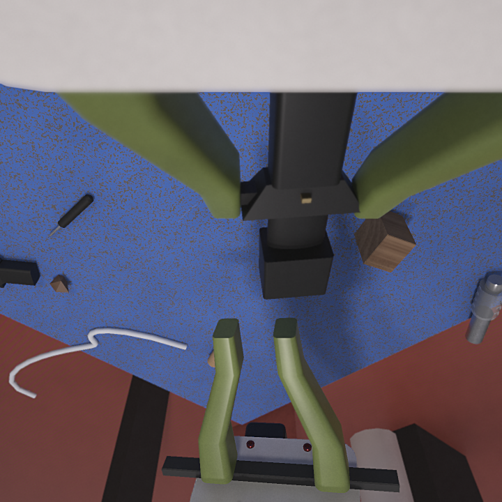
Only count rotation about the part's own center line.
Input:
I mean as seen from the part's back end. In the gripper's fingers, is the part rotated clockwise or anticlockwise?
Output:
anticlockwise
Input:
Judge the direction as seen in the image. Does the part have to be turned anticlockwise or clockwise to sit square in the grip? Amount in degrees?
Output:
5° clockwise
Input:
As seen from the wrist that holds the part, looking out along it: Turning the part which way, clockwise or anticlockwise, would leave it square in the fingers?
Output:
clockwise
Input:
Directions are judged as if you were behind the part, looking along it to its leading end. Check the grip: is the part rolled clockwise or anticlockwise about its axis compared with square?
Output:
anticlockwise
